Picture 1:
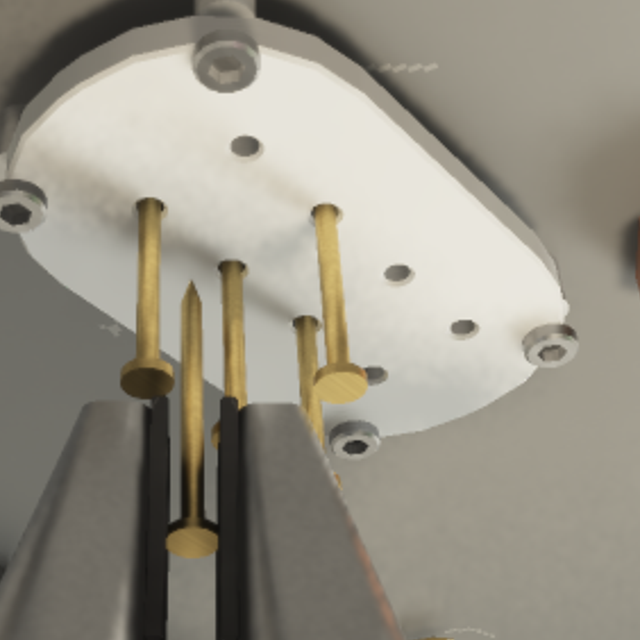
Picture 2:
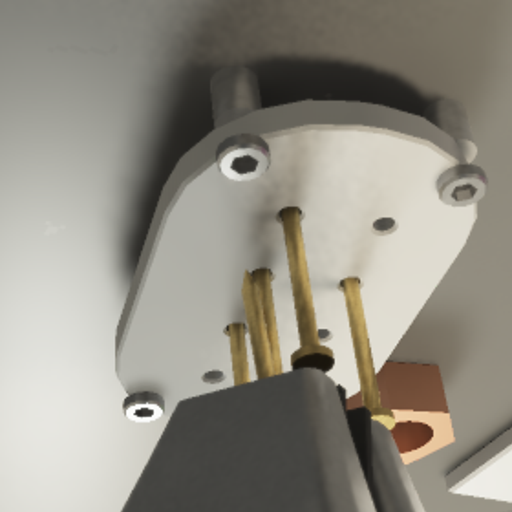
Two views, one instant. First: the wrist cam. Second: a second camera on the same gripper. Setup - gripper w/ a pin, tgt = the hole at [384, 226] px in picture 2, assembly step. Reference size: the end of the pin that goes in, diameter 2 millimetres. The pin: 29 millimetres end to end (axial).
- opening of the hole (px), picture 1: (245, 149)
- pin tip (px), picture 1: (191, 281)
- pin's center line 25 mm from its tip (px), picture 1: (192, 506)
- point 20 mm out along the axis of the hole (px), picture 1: (253, 335)
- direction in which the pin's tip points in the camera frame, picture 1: [-0.02, -0.74, 0.67]
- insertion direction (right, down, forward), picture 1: [-0.02, -0.78, 0.62]
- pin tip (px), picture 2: (246, 270)
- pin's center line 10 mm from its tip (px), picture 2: (259, 342)
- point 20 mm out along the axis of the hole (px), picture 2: (416, 380)
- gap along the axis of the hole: 0.13 cm
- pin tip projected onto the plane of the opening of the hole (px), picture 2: (245, 260)
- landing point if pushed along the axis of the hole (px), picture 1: (191, 270)
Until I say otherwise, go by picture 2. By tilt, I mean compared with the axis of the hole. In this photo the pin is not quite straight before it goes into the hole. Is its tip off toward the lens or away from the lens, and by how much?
Away from the lens, 2°
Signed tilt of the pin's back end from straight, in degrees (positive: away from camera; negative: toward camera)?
-2°
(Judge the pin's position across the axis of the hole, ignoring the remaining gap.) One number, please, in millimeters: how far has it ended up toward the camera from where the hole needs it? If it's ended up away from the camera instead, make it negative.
-2.0 mm
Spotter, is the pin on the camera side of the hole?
No
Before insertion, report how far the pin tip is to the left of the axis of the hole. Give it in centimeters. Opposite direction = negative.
1.59
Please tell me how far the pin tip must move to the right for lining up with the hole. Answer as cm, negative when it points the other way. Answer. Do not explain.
1.59
